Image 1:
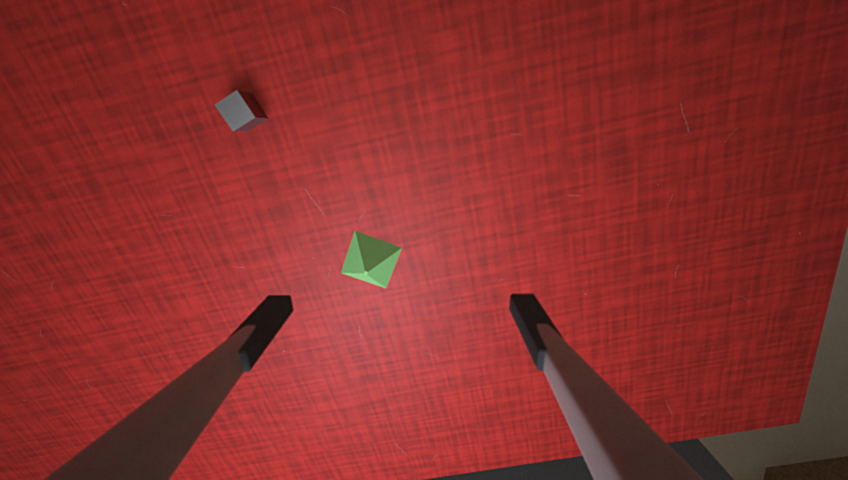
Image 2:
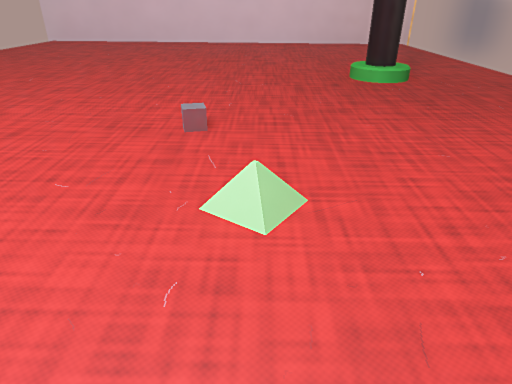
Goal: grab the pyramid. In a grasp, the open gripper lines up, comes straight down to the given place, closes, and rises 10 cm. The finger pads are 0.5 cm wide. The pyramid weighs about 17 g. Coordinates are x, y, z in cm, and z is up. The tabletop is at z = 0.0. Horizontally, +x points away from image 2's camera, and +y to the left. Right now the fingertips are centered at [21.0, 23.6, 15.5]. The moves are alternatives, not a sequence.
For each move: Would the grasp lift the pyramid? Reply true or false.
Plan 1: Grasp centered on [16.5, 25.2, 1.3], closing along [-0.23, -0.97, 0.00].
false
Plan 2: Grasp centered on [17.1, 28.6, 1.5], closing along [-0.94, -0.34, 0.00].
false
